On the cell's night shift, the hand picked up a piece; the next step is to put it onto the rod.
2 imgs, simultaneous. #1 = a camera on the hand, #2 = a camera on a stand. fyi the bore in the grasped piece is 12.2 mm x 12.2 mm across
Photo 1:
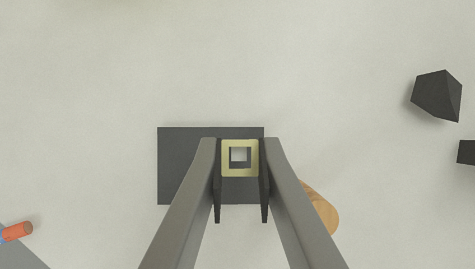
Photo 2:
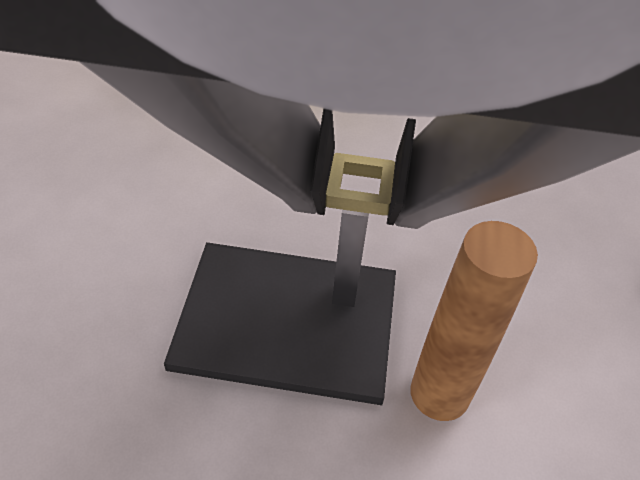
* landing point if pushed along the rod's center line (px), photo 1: [239, 156]
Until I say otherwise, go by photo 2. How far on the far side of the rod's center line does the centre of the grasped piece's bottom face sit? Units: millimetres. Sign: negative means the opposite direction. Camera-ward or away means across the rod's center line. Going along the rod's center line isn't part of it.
-2
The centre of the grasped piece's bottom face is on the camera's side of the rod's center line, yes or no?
yes
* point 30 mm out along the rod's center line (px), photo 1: [239, 157]
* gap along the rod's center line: 9 mm
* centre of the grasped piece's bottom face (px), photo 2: [359, 189]
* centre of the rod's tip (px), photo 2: [356, 205]
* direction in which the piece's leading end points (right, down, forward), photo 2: [-0.05, 0.64, 0.76]
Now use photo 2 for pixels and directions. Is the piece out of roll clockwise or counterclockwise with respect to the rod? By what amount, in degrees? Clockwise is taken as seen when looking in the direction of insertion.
0°
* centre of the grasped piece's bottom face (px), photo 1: [239, 157]
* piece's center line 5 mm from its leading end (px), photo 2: [361, 178]
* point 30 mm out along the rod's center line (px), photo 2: [366, 134]
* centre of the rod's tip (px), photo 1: [239, 153]
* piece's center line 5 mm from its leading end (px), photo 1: [240, 158]
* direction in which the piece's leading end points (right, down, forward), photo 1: [0.00, 0.00, 1.00]
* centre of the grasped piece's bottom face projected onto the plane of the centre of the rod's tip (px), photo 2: [357, 208]
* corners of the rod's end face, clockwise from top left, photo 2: [345, 193], [371, 197], [368, 216], [341, 213]
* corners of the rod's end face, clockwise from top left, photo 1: [231, 145], [246, 145], [246, 161], [231, 161]
